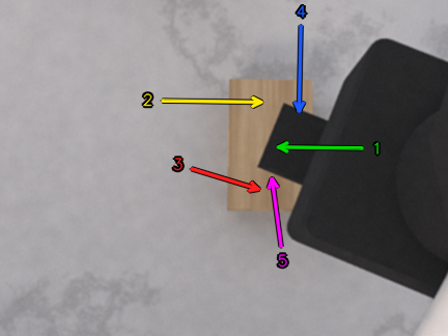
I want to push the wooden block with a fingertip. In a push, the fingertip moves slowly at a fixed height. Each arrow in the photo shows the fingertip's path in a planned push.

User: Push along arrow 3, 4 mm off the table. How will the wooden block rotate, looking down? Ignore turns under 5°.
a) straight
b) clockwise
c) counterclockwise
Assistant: c
